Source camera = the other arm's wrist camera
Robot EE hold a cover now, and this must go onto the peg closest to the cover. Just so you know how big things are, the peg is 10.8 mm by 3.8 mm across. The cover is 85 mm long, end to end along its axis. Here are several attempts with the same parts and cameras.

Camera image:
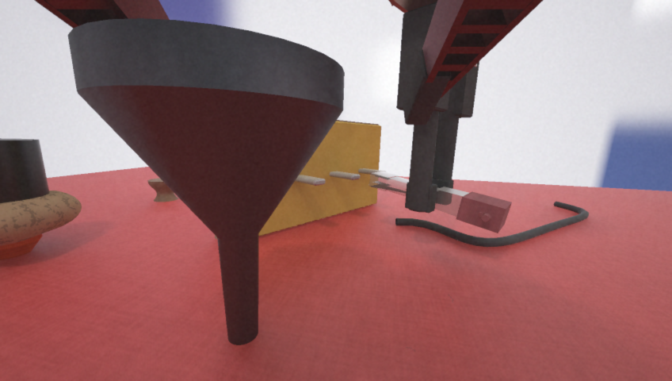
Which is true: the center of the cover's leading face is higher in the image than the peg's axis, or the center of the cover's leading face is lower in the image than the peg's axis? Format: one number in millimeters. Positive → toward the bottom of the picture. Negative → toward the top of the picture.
-1.4
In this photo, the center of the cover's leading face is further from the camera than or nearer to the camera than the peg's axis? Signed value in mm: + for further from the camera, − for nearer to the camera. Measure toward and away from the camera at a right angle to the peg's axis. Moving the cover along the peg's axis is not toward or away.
7.1
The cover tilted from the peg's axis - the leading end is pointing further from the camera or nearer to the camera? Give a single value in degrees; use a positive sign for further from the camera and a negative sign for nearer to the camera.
-3.8
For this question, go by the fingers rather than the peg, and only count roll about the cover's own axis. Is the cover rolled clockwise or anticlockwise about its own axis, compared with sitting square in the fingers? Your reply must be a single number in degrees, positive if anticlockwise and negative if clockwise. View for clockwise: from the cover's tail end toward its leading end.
-0.2
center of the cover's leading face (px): (375, 178)
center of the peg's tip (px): (356, 177)

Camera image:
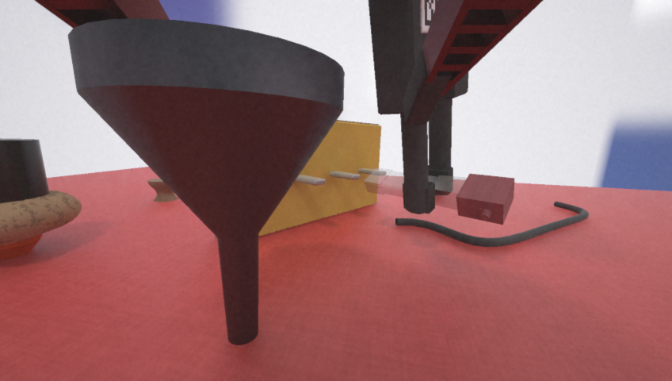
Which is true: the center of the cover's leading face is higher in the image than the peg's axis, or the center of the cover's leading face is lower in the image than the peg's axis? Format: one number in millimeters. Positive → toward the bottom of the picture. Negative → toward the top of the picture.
-0.1
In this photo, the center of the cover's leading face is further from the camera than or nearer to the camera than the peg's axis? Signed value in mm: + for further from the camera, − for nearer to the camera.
0.0
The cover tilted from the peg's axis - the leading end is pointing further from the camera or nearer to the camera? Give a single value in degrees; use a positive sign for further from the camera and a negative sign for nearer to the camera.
0.0
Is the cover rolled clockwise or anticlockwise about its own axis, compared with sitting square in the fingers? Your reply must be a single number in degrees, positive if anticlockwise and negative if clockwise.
16.3
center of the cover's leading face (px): (371, 179)
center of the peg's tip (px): (356, 177)

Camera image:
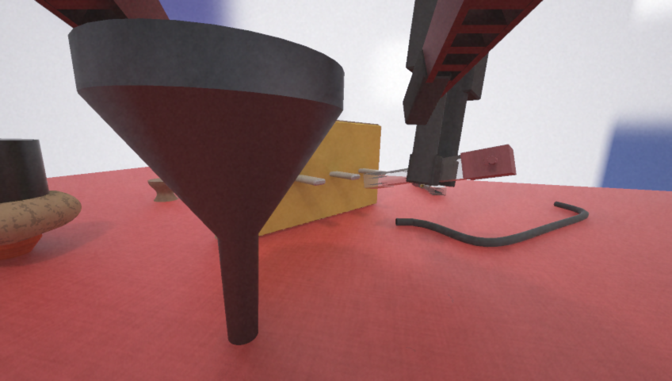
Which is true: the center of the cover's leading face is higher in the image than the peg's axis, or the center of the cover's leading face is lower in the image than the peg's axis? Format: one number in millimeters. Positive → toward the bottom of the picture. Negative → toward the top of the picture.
1.6
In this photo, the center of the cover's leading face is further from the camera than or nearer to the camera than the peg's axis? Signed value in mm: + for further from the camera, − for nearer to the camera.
-3.3
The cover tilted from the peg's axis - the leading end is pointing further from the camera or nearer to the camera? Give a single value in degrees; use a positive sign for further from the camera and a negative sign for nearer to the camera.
-2.2
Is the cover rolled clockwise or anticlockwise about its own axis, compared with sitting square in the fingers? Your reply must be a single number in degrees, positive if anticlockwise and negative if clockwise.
0.4
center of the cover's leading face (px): (370, 181)
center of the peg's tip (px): (356, 177)

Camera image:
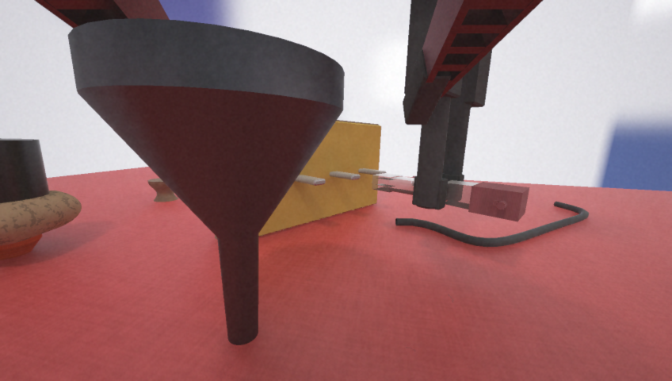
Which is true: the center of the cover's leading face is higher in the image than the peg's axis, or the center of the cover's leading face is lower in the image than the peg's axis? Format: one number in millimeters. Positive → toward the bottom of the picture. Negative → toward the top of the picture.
0.0
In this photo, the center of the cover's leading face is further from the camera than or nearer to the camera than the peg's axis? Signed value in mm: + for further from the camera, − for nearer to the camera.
0.0
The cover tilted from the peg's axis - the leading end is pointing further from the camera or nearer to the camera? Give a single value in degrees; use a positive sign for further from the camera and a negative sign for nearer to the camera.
0.0
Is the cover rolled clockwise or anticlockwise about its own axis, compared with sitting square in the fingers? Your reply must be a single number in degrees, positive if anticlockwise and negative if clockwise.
0.0
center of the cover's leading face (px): (378, 180)
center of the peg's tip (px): (356, 177)

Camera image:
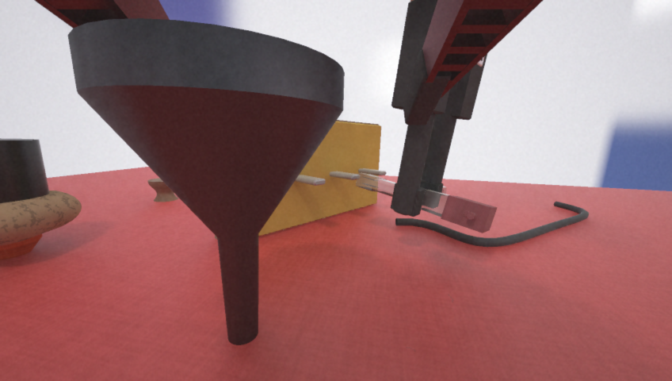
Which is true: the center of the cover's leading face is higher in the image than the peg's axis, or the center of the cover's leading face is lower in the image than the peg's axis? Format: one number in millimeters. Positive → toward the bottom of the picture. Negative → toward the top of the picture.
1.1
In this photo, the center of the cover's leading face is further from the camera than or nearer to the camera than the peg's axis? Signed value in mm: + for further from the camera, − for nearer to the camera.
-1.2
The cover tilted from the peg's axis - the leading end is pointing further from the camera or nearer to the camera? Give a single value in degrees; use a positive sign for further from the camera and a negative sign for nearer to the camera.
-3.1
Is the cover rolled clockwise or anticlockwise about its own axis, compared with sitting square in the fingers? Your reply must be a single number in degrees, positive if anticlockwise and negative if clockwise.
-10.9
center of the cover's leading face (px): (363, 179)
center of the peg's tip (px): (356, 177)

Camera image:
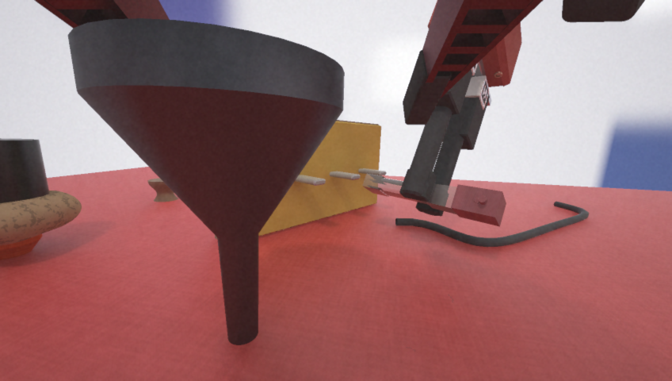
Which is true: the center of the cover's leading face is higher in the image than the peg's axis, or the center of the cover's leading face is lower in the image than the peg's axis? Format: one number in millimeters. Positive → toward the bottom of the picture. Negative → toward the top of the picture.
3.0
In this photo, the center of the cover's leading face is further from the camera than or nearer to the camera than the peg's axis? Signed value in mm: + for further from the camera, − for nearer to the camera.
3.4
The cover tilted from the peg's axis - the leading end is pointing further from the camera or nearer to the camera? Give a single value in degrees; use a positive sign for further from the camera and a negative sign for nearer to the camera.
-1.0
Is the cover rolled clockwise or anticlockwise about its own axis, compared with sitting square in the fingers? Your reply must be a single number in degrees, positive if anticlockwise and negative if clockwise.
3.0
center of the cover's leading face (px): (370, 183)
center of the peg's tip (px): (356, 177)

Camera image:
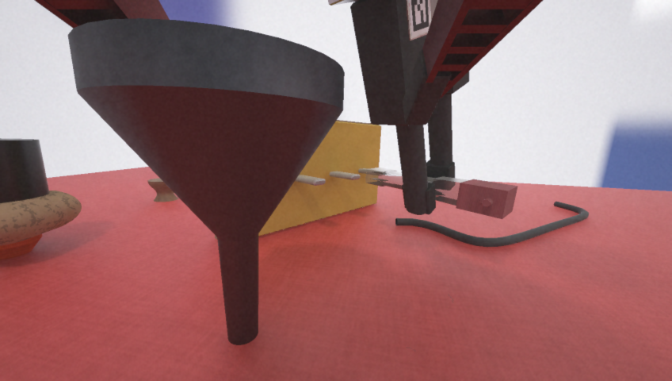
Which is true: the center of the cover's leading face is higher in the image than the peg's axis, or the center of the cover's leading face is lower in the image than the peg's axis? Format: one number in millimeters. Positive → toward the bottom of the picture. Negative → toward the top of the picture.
-3.5
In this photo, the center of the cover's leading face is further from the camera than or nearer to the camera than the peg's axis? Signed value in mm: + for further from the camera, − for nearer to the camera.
-0.8
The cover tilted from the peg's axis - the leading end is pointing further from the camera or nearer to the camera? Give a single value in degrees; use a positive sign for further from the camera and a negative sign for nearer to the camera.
1.1
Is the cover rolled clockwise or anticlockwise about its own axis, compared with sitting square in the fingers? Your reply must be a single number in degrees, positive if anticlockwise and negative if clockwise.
-23.9
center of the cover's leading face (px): (373, 175)
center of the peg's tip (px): (356, 177)

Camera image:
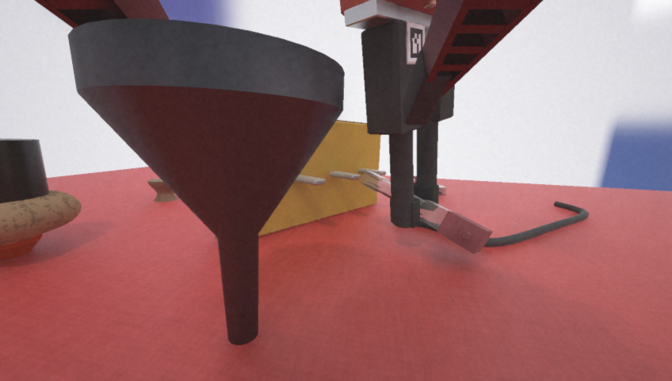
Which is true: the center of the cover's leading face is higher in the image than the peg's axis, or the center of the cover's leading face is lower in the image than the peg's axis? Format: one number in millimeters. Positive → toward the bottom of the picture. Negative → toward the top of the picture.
-1.0
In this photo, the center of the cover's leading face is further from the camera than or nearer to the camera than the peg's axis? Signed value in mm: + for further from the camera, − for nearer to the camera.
2.0
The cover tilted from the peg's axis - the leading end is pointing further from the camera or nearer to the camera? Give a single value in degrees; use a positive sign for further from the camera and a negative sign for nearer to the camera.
-2.1
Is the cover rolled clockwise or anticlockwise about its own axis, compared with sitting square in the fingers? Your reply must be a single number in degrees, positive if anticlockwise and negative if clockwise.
-26.4
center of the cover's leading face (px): (368, 177)
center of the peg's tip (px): (356, 177)
